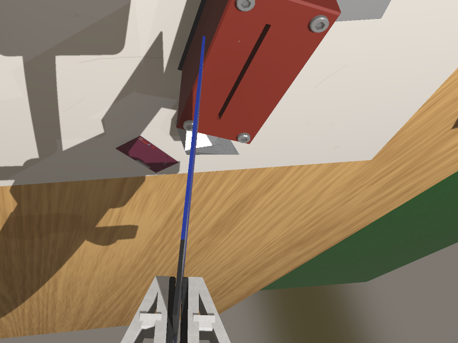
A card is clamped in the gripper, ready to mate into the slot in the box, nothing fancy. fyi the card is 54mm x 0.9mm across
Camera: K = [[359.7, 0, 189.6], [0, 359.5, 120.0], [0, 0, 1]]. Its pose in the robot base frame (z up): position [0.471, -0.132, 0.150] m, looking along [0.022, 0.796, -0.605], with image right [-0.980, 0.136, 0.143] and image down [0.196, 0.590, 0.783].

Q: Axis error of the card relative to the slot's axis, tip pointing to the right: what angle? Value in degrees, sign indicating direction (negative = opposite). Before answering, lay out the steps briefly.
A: Tip at [200, 89]
50 mm back along its center line: [188, 204]
If it were straight, that would be at [194, 201]
The difference has a component of 6.3 px to the left
At about 3.19 px/mm, that's 6.3 / 3.19 = 2.0 mm
Its rear end leans asin(2.0 / 50) = 2° that way, so its tip points to the right
Answer: 2
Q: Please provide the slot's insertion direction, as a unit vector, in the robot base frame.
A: [-0.19, 0.08, -0.98]
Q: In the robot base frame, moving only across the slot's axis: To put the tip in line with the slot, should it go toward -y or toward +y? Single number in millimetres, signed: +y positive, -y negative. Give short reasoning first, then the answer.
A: Move to the right ≈ 16.2 mm, along [-0.98, 0.07, 0.19]
Move away from the viewer ≈ 1.7 mm, along [0.08, 0.99, 0.07]
y: 16.2 × 0.07 + 1.7 × 0.99 = 2.8 mm
Answer: 2.8
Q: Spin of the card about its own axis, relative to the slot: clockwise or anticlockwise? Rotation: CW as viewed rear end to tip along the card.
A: Anticlockwise
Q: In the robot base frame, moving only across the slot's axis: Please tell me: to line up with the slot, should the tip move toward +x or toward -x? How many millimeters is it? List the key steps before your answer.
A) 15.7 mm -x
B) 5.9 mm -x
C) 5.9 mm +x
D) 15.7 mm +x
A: Move to the right ≈ 16.2 mm, along [-0.98, 0.07, 0.19]
Move away from the viewer ≈ 1.7 mm, along [0.08, 0.99, 0.07]
x: 16.2 × -0.98 + 1.7 × 0.08 = -15.7 mm
Answer: A
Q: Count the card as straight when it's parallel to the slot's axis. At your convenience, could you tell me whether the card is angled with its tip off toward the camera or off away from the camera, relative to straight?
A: Toward
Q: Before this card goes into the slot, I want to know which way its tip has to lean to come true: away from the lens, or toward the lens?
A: Away from the lens
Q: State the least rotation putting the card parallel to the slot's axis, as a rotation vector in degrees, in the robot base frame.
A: [2, -2, -1]
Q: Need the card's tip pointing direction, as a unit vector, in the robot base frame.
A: [-0.23, 0.04, -0.97]
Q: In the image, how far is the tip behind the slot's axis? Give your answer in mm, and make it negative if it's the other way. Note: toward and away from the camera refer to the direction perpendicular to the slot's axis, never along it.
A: -1.7
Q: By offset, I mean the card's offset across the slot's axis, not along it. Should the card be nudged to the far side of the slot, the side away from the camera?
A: Yes
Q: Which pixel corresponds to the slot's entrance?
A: [239, 78]
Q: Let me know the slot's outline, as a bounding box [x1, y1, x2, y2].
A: [216, 24, 270, 119]
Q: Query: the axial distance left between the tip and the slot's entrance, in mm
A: 8.1 mm
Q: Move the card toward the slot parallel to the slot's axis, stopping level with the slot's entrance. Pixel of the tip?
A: [200, 75]
